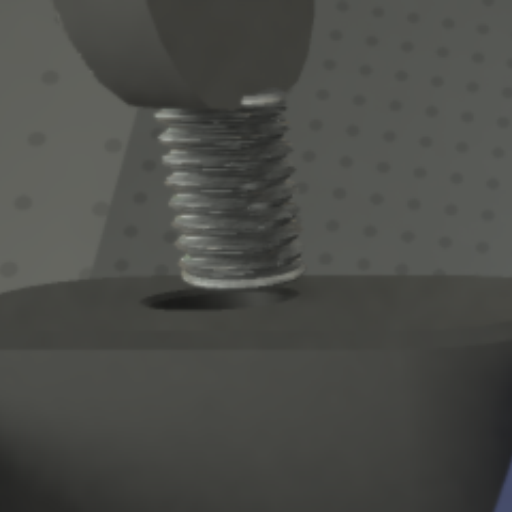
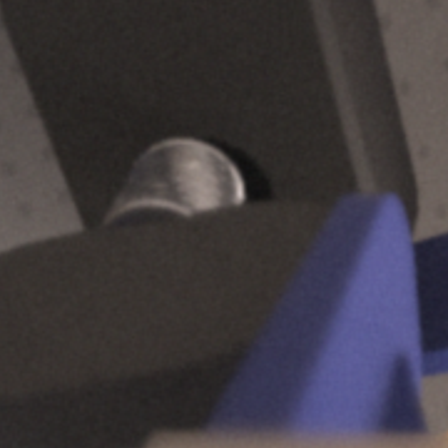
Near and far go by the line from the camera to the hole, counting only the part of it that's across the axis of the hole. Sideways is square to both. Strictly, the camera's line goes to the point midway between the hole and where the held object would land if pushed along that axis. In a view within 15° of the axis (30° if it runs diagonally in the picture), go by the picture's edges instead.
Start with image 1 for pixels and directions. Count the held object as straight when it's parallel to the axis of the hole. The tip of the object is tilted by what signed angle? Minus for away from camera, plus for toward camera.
-6°

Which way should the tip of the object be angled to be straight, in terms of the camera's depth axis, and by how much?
Toward the camera, 6°

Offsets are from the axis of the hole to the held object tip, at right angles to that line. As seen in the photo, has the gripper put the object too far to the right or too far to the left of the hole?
It has put it too far to the right.
